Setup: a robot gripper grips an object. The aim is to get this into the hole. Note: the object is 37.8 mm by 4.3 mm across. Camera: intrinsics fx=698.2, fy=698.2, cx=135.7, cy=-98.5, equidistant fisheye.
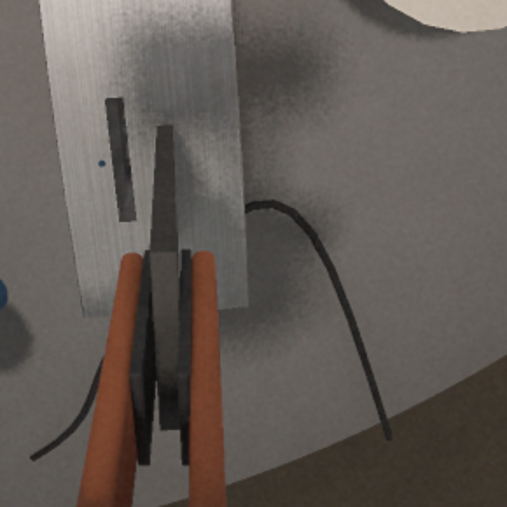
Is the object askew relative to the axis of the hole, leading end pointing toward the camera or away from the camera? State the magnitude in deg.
7° away
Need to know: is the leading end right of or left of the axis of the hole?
right
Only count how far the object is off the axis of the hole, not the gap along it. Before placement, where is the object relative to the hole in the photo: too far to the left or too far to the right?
It's too far to the right.
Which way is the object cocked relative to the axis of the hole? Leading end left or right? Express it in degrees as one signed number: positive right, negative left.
+1
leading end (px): [167, 189]
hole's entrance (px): [121, 162]
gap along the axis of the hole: 2.3 mm
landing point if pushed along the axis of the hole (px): [167, 186]
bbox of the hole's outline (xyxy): [104, 97, 136, 222]
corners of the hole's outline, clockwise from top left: [104, 98], [123, 97], [136, 221], [119, 222]
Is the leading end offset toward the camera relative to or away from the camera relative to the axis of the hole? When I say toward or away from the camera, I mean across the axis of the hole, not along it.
away
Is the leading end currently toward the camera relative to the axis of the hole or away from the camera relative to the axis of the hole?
away
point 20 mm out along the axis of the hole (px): [116, 194]
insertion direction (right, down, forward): [0.03, -0.05, 1.00]
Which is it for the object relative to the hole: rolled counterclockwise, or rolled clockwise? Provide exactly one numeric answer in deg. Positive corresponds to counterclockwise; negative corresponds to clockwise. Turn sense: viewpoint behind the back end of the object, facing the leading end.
-2
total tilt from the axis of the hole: 7°
